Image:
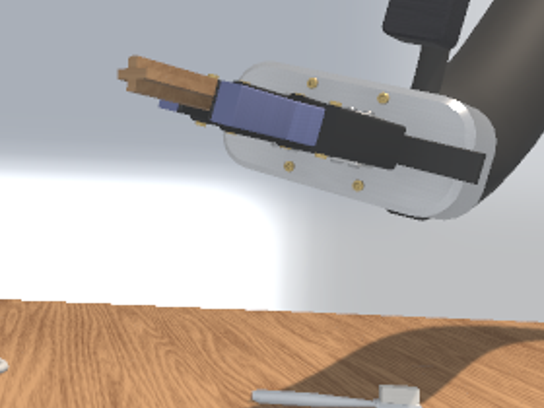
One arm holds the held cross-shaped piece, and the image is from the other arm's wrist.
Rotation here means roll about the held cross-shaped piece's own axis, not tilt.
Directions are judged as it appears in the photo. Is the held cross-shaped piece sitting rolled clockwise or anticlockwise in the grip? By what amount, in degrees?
13 deg anticlockwise
